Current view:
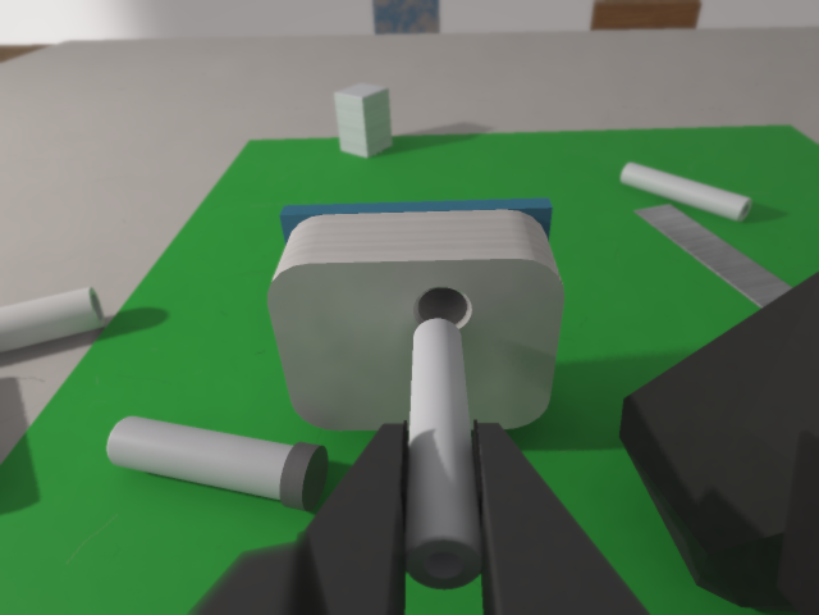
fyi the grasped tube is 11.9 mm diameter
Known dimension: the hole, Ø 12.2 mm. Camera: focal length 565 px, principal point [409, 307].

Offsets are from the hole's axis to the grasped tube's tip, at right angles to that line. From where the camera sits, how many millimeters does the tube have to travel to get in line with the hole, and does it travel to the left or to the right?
1.4 mm, to the right

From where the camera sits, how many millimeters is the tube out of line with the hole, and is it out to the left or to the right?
1.4 mm, to the left

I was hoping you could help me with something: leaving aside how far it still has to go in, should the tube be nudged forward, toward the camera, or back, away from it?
forward

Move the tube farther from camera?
No

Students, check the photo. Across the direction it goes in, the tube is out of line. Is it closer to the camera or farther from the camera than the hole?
Farther

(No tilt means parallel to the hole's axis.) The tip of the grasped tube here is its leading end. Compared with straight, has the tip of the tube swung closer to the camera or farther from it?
farther
